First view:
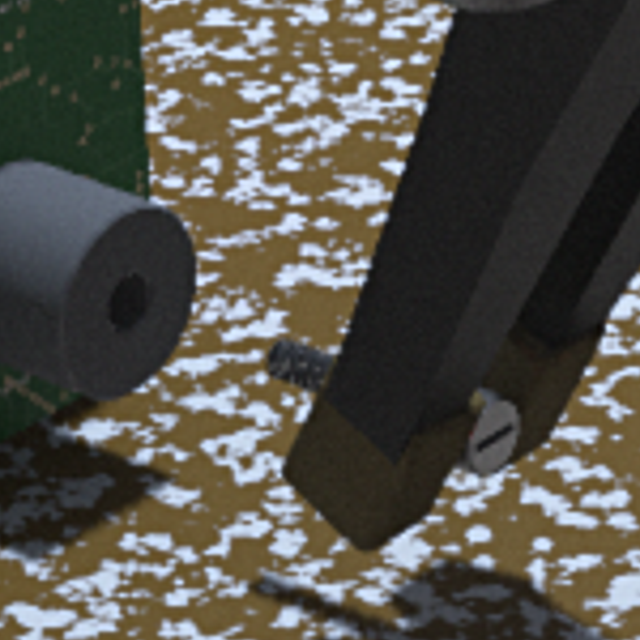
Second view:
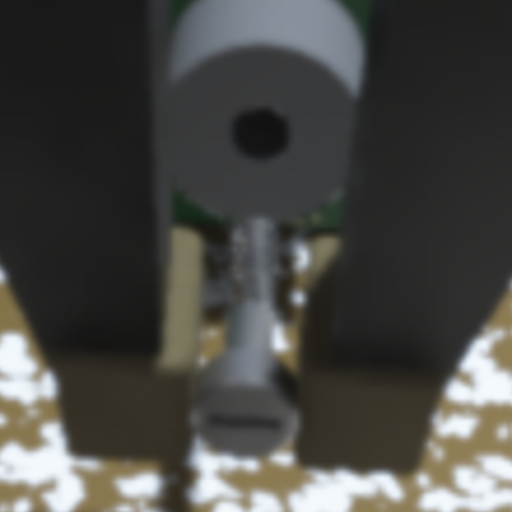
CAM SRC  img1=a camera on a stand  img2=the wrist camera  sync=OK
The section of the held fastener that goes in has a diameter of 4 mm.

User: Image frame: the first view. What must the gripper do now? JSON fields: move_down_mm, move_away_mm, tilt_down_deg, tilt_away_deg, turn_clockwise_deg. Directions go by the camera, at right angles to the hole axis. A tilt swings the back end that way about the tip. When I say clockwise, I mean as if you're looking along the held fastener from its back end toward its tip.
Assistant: {"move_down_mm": 0.1, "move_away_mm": 0.0, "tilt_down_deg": 0, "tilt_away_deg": 0, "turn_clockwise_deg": 0}
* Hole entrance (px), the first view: [130, 303]
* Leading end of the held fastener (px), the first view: [279, 357]
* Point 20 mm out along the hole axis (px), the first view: [290, 362]
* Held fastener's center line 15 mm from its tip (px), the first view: [404, 404]
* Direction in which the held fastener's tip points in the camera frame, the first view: [-0.76, -0.25, 0.61]
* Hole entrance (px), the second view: [261, 136]
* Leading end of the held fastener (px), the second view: [255, 238]
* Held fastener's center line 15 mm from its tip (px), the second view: [249, 339]
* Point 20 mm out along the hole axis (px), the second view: [255, 247]
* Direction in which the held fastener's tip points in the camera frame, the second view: [0.00, -0.71, 0.70]
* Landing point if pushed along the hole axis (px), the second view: [261, 135]
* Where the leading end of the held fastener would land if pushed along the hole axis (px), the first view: [130, 302]
